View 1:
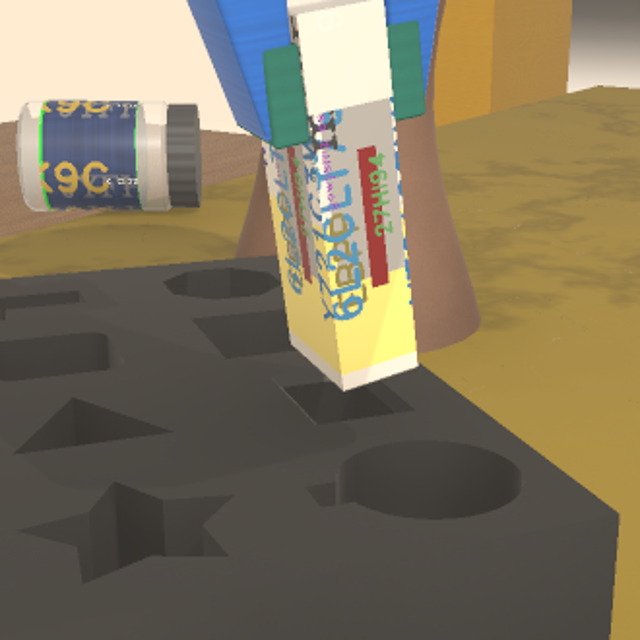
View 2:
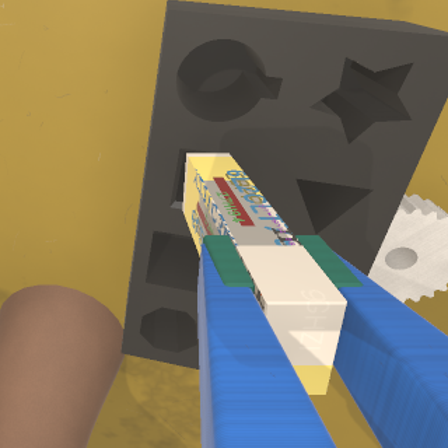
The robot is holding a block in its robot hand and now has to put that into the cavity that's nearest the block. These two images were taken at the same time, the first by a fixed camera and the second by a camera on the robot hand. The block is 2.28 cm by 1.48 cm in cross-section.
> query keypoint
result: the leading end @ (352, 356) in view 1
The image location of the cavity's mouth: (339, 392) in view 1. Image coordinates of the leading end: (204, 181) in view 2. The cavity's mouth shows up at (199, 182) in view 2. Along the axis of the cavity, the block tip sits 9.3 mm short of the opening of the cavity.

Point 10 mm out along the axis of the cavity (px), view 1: (339, 342)
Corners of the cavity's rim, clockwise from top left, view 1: (281, 377), (355, 368), (401, 408), (322, 419)
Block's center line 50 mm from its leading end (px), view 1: (320, 88)
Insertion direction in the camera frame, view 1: [-0.02, 0.95, 0.32]
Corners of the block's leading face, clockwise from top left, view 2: (186, 152), (228, 152), (222, 209), (182, 209)
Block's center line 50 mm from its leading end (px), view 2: (264, 290)
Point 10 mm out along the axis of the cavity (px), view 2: (202, 197)
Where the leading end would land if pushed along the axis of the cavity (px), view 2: (202, 168)
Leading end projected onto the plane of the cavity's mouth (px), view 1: (352, 403)
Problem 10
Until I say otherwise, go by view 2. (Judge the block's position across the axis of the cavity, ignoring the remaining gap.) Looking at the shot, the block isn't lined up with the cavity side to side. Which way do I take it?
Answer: Left
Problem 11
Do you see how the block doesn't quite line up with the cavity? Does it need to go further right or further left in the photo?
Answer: It needs to go further left.
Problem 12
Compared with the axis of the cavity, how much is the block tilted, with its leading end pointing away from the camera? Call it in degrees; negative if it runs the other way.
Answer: 2
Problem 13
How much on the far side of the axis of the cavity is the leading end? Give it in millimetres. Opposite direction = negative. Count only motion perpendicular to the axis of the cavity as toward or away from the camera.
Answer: -6
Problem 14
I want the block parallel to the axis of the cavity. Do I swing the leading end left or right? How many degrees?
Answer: Right, 10°
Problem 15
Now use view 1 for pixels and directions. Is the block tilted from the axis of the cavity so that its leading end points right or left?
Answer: Right
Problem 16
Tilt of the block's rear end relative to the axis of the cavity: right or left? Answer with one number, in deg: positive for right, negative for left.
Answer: -6
